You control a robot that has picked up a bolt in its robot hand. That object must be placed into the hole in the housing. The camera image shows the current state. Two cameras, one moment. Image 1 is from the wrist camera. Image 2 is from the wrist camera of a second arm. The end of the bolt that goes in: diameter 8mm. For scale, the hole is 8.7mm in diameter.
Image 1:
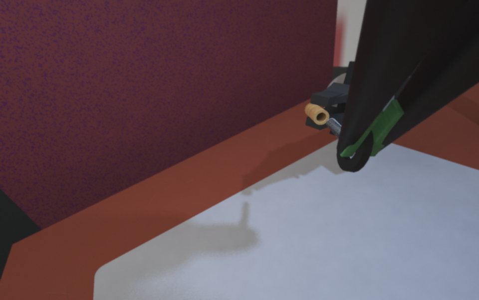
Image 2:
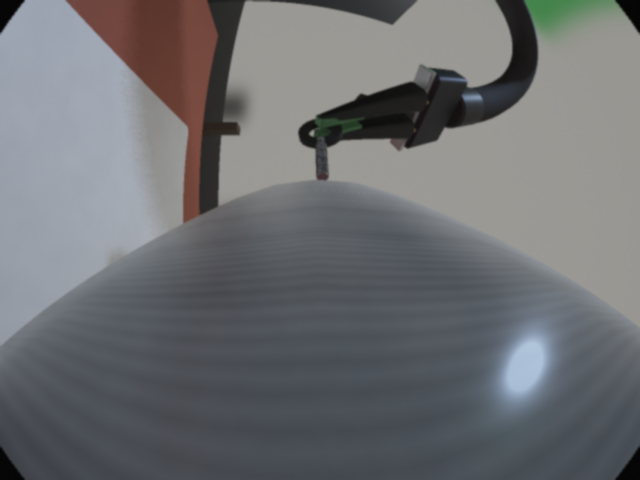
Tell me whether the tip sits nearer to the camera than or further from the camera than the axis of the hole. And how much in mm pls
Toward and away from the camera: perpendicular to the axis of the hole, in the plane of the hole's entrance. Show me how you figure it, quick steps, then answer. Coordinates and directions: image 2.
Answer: Image 2: tip at (322, 177), hole at (319, 205)
Image 1: tip at (330, 122), hole at (321, 117)
Let g be the gap along the axis, d the offset away from image 2's camera, and s the offset to the right in image 2
s ≈ 1.0 mm
In image 2 it looks 17.3 mm out along the axis: 0.83 g - 0.56 d = 17.3
In image 1 it looks -1.7 mm across the axis (down is positive): 0.58 d - 0.82 s = -1.7
Solving: g = 19.8 mm, d = -1.5 mm
Answer: Nearer, 1.5 mm
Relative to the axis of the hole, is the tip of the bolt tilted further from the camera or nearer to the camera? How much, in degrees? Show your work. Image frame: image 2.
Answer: Tip at (322, 177)
30 mm back along its center line: (321, 145)
If it were straight, that would be at (324, 144)
The difference has a component of 0.8 px further from the camera
At about 1.08 px/mm, that's 0.8 / 1.08 = 0.7 mm
Its back end leans asin(0.7 / 30) = 1° that way, so its tip points nearer to the camera
Answer: Nearer, 1°
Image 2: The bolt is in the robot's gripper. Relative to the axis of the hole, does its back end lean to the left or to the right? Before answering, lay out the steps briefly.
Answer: Tip at (322, 177)
30 mm back along its center line: (321, 145)
If it were straight, that would be at (324, 144)
The difference has a component of 3.1 px to the left
At about 1.47 px/mm, that's 3.1 / 1.47 = 2.1 mm
Its back end leans asin(2.1 / 30) = 4° that way, so its tip points to the right
Answer: Left
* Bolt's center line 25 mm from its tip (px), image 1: (341, 134)
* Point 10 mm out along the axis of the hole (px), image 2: (320, 191)
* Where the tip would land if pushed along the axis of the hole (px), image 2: (321, 204)
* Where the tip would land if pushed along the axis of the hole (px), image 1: (323, 116)
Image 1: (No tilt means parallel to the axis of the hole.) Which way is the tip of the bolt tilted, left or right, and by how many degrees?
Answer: Right, 2 degrees
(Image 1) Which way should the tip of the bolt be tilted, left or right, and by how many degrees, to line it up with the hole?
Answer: Left, 2 degrees
